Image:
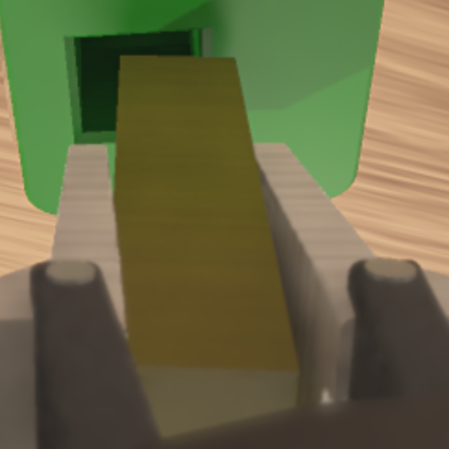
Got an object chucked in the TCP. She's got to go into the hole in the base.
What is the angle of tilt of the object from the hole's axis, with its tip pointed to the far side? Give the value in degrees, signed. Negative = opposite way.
16.3
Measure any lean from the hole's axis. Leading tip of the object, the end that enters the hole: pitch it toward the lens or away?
Toward the lens
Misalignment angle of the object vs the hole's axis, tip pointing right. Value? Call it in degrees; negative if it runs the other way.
1.6
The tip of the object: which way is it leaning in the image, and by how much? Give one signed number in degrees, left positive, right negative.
-1.6°
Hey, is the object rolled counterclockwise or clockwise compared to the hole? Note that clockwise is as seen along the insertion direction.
clockwise
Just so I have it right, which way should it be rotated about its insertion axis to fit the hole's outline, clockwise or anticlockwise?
Anticlockwise
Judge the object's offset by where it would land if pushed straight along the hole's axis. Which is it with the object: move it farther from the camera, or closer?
Move it closer to the camera, 1 mm.
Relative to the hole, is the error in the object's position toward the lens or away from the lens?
Away from the lens
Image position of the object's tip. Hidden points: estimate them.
[175, 107]
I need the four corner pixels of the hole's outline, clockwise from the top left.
[73, 42], [203, 34], [201, 131], [82, 138]
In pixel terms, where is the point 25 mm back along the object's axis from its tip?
[179, 179]
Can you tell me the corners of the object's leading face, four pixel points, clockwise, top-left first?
[124, 57], [231, 59], [223, 155], [121, 152]
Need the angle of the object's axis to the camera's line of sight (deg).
24.5
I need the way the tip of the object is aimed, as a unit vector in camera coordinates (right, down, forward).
[0.06, -0.47, 0.88]
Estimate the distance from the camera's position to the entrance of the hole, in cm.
17.8 cm
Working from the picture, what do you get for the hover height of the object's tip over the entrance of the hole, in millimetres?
4
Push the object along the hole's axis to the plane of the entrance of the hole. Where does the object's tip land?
[173, 90]
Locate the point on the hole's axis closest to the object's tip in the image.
[141, 105]
